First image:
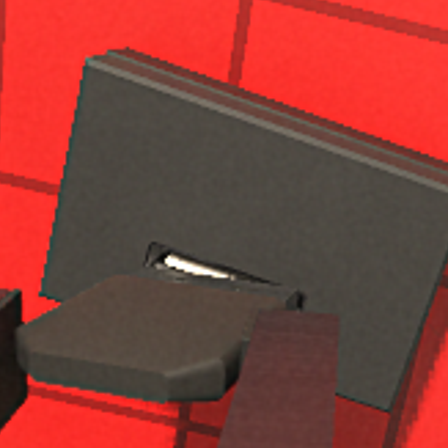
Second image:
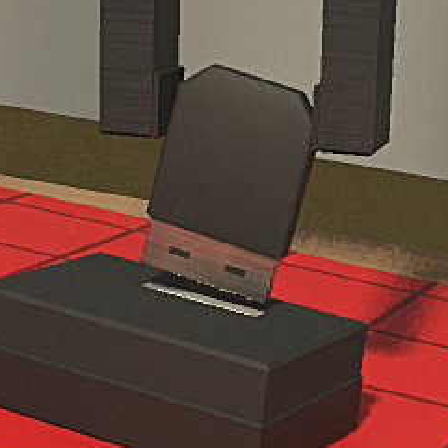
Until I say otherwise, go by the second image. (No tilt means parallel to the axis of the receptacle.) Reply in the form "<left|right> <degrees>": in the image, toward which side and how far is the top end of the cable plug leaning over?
right 8
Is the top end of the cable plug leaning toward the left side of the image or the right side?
Right side
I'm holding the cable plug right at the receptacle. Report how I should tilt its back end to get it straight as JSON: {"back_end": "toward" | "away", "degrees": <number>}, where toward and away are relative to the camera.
{"back_end": "away", "degrees": 2}
